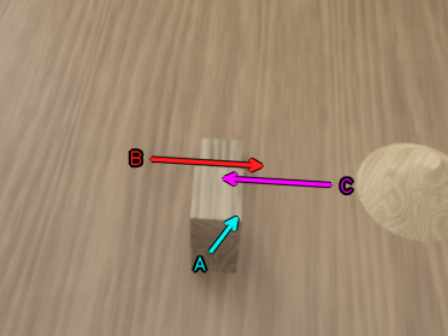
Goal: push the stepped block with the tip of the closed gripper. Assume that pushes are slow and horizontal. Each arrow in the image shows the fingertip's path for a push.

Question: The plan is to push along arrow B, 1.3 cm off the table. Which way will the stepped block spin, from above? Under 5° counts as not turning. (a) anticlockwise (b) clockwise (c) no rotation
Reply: b
